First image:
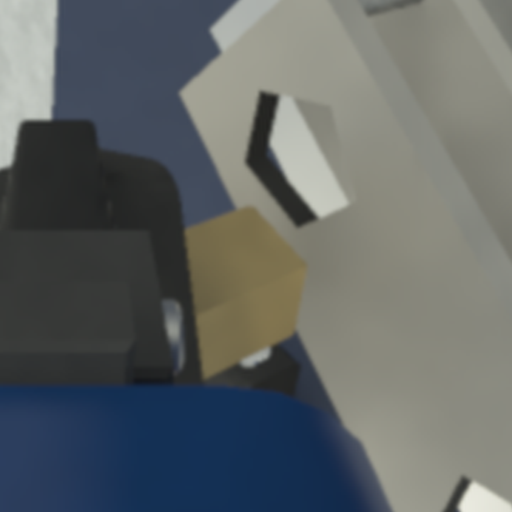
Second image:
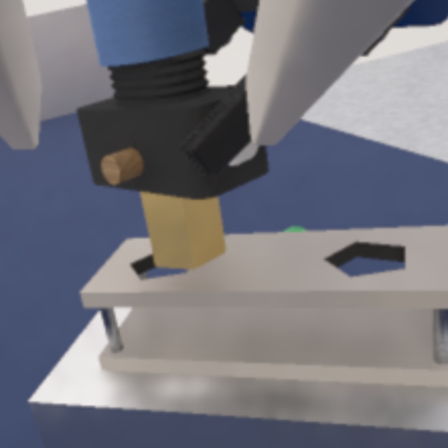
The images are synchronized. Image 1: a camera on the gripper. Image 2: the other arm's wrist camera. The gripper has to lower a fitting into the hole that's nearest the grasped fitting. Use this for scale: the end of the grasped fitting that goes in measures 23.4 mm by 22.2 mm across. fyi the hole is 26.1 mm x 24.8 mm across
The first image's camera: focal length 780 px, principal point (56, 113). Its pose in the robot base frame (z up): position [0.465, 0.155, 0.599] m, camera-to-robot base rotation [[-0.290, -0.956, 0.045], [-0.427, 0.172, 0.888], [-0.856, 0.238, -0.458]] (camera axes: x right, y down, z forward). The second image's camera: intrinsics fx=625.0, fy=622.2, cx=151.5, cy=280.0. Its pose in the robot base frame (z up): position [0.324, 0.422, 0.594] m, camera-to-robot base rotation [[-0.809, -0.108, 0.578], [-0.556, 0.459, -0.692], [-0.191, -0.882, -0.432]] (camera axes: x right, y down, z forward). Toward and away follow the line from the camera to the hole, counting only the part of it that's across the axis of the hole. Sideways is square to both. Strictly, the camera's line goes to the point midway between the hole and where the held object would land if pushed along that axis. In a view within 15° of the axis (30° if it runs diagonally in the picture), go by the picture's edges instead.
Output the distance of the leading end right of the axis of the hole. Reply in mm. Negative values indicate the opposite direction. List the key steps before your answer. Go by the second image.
Leading end at (189, 256), hole at (163, 263)
Gap along the axis ≈ 8.2 mm
Pushed straight in, it lands at (193, 278)
Its miss has a component of 26.4 px right
Scale that way ≈ 2.89 px/mm
Offset = 26.4 / 2.89 = 9.1 mm
So: 9.1
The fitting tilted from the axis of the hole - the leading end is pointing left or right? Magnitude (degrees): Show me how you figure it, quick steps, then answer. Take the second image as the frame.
Leading end at (189, 256)
50 mm back along its center line: (162, 103)
If it were straight, that would be at (161, 104)
The difference has a component of 0.8 px right
At about 3.39 px/mm, that's 0.8 / 3.39 = 0.2 mm
Its back end leans asin(0.2 / 50) = 0° that way
So: 0°
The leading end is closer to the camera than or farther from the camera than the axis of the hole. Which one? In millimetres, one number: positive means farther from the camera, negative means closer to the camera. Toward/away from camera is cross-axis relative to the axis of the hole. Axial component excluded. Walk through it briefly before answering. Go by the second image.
The second image: leading end at (189, 256), hole at (163, 263)
The first image: leading end at (260, 268), hole at (295, 157)
Let g be the gap along the axis, d the offset away from the second image's camera, and s the offset to the right in the second image
s ≈ 9.2 mm
In the second image it looks 0.5 mm out along the axis: 0.91 g + 0.41 d - 0.01 s = 0.5
In the first image it looks 12.9 mm out along the axis: 0.74 g - 0.59 d - 0.34 s = 12.9
Solving: g = 8.2 mm, d = -16.8 mm
So: -16.8
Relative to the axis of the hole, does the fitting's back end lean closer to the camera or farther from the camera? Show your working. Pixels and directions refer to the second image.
If it were straight, the fitting would be seen about 66° from end-on
It's seen about 68° from end-on
Its back end leans 68 - 66 = 2° farther from the camera, so its leading end points closer to the camera
So: Farther
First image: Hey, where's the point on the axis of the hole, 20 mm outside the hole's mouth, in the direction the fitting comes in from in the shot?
(208, 190)
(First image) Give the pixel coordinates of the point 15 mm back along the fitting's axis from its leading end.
(197, 296)
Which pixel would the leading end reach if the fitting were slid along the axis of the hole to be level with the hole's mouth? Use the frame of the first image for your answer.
(293, 254)
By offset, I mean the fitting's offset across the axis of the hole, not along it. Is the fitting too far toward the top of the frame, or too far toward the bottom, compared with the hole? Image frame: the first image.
Too far toward the bottom
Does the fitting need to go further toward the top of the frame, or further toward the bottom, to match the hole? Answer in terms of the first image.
Further toward the top
